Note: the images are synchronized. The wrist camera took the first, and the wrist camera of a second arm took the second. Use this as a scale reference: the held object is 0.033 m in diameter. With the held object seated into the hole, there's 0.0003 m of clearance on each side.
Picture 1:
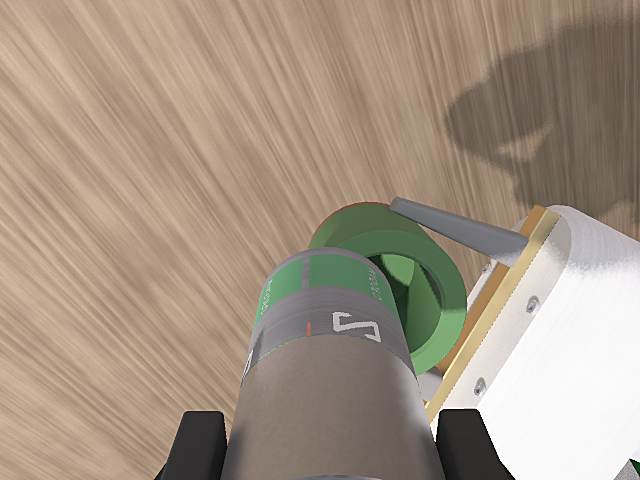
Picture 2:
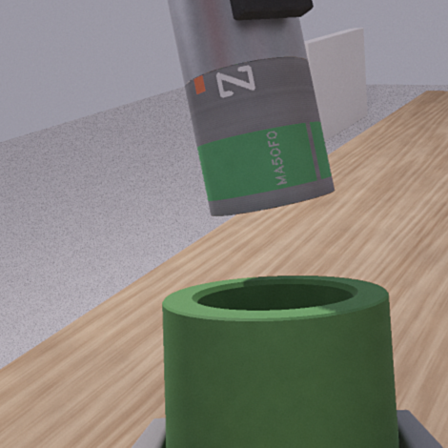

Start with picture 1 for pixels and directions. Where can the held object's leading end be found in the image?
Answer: (326, 306)
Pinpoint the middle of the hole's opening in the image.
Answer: (385, 310)
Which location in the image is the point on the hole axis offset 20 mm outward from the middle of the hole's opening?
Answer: (396, 342)
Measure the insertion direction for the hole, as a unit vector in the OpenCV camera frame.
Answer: [0.00, -0.25, 0.97]
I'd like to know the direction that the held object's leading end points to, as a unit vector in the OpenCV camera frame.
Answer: [0.00, -0.41, 0.91]
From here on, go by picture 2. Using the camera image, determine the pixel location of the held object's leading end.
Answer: (272, 203)
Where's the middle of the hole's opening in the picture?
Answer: (274, 292)
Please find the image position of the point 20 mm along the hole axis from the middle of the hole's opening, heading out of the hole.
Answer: (270, 200)
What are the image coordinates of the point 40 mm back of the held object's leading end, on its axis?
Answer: (242, 54)
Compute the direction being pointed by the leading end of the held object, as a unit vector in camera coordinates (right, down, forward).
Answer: [0.20, 0.98, -0.01]
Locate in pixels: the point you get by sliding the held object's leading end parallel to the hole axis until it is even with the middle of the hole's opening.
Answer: (276, 277)
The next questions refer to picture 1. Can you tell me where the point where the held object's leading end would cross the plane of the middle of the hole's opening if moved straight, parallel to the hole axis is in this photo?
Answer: (324, 280)
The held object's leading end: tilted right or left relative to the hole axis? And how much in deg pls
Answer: right, 2°
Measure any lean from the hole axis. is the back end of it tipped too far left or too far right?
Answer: left
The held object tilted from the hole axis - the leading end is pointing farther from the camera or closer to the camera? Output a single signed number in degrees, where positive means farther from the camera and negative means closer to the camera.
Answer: -10
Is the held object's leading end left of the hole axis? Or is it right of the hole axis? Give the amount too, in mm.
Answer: left, 15.1 mm
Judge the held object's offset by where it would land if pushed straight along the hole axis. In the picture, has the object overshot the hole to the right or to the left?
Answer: It has overshot to the left.
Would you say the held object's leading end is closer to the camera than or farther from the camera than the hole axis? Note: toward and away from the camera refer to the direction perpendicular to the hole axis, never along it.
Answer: closer
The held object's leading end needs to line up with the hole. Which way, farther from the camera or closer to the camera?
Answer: farther
